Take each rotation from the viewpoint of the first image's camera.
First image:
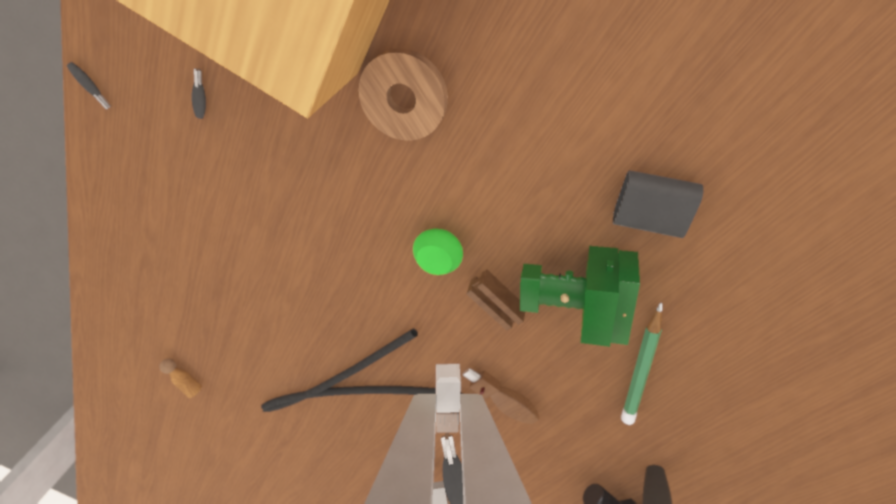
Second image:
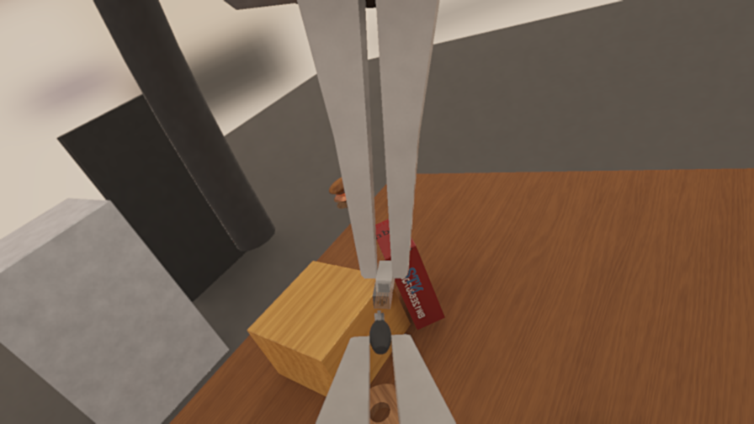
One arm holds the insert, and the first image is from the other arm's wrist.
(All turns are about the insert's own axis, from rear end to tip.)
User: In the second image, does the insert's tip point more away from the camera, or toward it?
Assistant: Away
